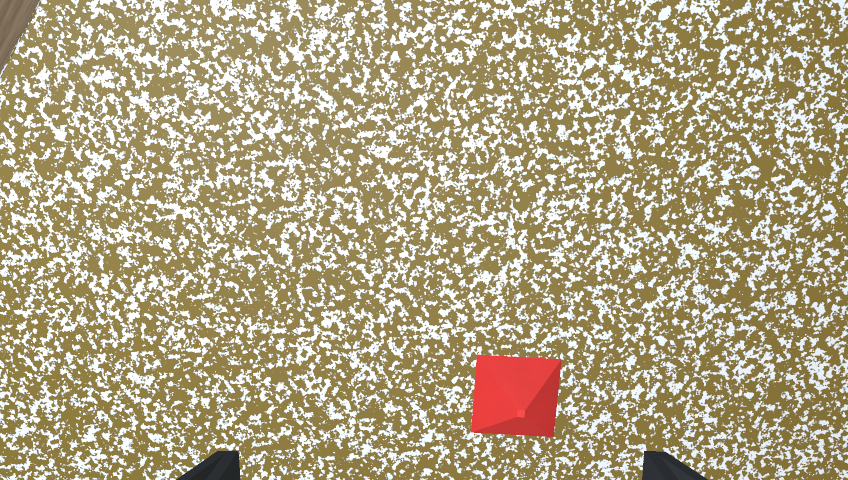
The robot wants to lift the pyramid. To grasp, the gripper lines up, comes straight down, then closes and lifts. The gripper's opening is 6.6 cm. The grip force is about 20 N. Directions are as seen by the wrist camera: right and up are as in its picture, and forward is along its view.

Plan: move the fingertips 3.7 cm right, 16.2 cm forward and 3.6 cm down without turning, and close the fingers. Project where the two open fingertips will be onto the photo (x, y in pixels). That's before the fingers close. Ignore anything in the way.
(440, 410) and (596, 410)

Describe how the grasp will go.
It slips out of the fingers as they lift.

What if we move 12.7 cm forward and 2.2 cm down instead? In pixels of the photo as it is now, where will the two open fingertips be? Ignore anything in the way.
(341, 400) and (521, 401)

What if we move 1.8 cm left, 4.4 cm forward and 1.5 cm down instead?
(218, 461) and (500, 462)

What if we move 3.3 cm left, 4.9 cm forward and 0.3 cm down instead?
(165, 406) and (437, 406)

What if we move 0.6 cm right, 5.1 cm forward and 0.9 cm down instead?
(323, 428) and (593, 428)

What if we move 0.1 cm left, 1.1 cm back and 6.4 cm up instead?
(210, 52) and (663, 49)

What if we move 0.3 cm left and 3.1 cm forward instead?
(268, 412) and (576, 412)
